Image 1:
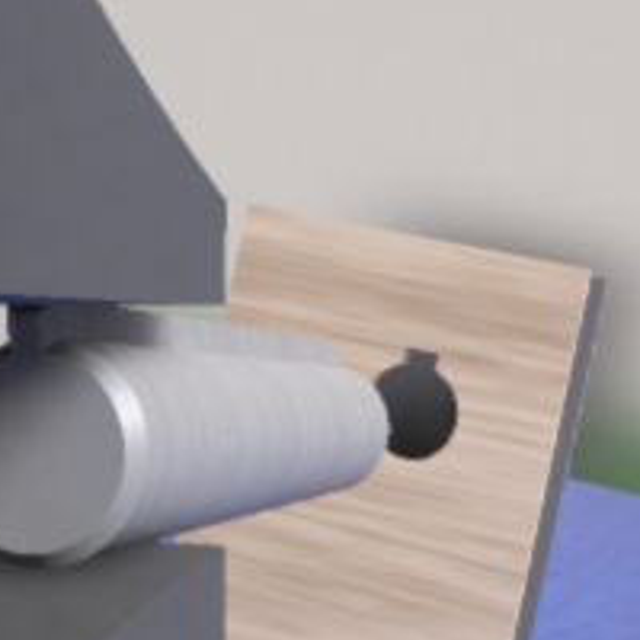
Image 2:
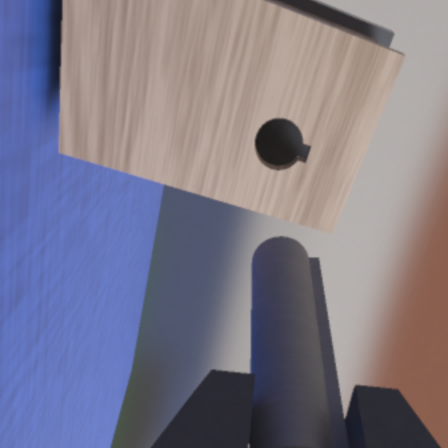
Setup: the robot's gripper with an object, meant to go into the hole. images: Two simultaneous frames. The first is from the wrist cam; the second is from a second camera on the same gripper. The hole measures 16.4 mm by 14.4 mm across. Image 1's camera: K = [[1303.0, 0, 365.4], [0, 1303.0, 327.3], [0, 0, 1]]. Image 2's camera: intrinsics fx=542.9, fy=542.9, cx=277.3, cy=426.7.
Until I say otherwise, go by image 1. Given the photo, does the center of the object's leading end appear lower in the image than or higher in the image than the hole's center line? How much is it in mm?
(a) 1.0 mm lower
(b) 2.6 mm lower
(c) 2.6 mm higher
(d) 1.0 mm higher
a

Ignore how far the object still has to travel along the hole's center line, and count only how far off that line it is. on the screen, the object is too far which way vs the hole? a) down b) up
a

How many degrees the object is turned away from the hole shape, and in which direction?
16° counterclockwise

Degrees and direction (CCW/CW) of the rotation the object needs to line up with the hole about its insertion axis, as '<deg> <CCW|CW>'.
16 CW

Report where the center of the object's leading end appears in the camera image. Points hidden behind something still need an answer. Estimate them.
(328, 428)

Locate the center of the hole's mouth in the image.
(409, 412)

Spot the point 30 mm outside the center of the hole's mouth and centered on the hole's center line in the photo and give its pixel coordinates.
(360, 414)

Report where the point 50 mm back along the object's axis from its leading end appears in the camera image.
(117, 445)

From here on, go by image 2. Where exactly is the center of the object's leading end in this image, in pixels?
(280, 261)

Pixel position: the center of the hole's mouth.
(279, 144)

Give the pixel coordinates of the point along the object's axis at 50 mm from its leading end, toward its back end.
(289, 423)

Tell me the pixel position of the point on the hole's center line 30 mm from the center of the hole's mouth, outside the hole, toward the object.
(282, 187)

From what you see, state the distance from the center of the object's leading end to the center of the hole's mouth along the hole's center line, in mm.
59.8 mm

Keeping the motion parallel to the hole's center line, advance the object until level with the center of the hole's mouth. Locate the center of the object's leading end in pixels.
(274, 158)

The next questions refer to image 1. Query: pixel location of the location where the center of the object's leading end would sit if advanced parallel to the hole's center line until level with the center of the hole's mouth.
(436, 419)
